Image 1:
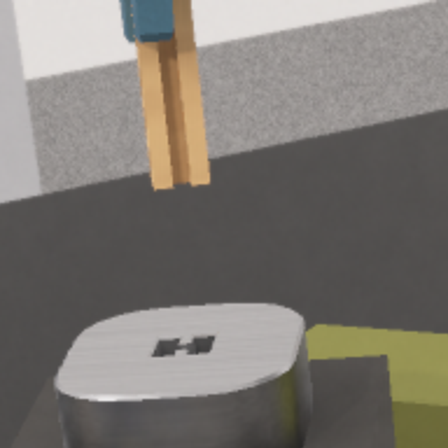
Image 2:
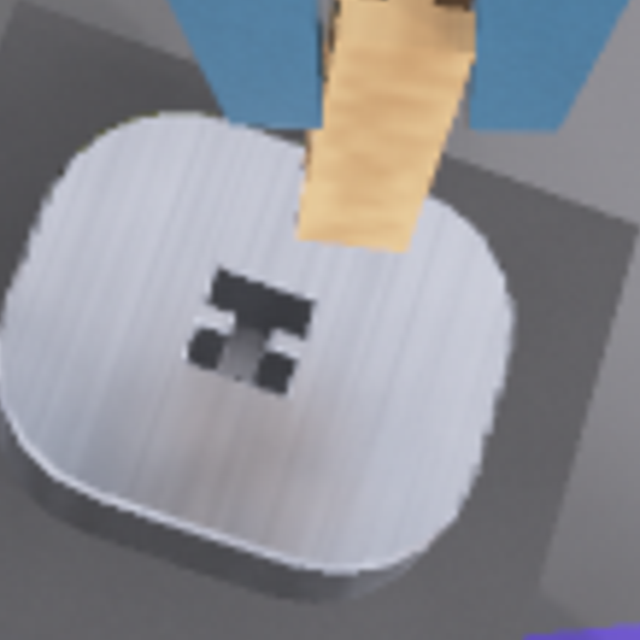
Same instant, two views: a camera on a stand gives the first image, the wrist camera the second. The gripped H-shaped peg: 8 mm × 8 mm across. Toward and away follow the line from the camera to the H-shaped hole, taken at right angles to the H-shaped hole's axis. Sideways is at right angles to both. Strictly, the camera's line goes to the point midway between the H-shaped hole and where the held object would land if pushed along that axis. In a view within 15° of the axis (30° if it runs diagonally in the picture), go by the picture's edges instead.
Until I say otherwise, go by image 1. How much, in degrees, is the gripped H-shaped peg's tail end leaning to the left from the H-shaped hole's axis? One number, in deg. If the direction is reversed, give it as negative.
-0.6
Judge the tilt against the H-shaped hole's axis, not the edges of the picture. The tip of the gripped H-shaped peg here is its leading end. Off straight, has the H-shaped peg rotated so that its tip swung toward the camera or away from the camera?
Toward the camera
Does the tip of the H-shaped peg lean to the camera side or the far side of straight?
It leans to the camera side, by 3.7°.
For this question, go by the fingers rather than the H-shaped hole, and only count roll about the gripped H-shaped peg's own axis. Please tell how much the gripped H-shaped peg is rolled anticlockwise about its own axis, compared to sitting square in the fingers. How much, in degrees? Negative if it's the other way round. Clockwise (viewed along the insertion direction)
-4.1
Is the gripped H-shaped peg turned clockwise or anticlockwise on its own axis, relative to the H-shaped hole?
anticlockwise
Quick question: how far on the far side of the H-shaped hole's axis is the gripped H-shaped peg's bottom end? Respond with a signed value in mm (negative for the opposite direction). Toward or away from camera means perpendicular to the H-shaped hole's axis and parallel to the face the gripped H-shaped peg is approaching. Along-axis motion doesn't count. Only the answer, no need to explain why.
-4
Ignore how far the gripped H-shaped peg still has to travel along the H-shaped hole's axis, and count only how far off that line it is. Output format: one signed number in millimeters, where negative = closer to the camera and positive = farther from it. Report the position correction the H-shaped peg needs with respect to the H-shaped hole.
4
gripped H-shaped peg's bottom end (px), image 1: [180, 181]
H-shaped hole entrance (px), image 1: [183, 345]
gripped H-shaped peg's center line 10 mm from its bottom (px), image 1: [172, 111]
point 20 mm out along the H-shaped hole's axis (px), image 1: [166, 214]
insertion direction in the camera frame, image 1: [0.10, 0.90, 0.42]
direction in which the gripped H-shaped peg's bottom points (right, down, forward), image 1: [0.09, 0.93, 0.36]
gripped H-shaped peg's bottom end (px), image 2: [355, 194]
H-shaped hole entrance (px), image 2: [252, 329]
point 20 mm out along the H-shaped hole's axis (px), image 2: [284, 245]
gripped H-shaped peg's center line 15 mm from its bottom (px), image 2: [379, 103]
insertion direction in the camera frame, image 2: [-0.20, 0.25, 0.95]
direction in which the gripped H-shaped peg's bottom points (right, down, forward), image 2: [-0.14, 0.27, 0.95]
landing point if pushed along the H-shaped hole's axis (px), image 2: [304, 309]
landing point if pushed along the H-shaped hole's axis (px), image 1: [201, 351]
